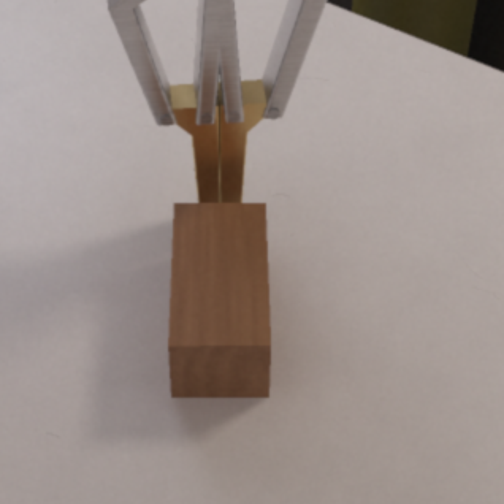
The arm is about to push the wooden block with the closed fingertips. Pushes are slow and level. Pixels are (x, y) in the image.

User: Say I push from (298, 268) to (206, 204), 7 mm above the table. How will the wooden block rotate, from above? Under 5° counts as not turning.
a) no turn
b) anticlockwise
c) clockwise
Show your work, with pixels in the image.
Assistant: In the image, it goes mostly left.
The center of mass is at (220, 297). Projected to the push's height, it's at (220, 310).
The push's line passes above the center of mass.
Pushing left, above the center of mass, turns it counterclockwise.
Answer: b
